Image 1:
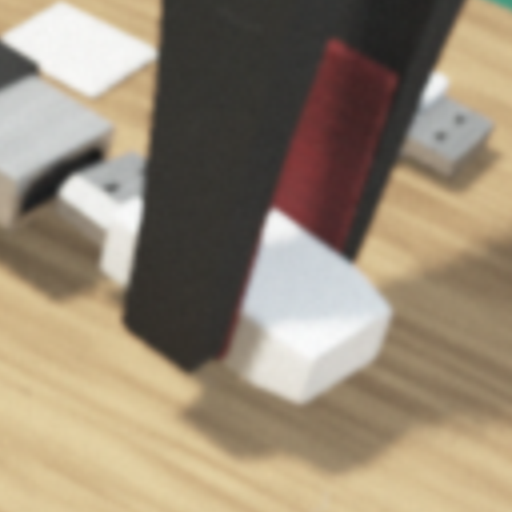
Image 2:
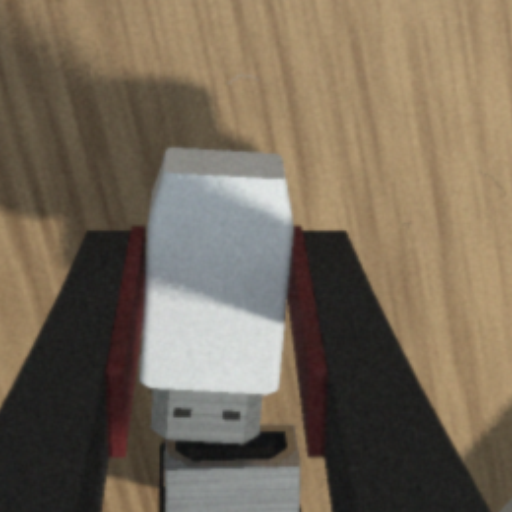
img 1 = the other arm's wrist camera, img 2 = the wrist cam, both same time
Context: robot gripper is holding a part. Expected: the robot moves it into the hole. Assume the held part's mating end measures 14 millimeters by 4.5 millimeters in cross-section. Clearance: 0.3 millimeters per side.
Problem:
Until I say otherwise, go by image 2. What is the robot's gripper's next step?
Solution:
Tilt the part's back end 4° left, pivoting on its tip. Twist it 2° counterclockwise, as seen from its back end. Shift the part 3.4 mm right. Then guide it straight in.
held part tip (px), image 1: (99, 176)
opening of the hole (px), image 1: (63, 177)
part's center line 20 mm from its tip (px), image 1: (226, 268)
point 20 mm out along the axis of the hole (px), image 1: (196, 265)
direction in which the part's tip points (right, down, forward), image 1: [-0.64, -0.56, 0.54]
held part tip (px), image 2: (205, 430)
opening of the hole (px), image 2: (231, 446)
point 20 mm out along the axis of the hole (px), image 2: (232, 310)
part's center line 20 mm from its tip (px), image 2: (214, 293)
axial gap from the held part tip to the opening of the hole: 2.6 mm
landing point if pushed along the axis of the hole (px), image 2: (205, 447)
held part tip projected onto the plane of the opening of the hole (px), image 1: (83, 166)
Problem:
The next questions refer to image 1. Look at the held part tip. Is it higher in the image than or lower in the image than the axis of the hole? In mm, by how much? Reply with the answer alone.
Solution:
higher, 2.4 mm
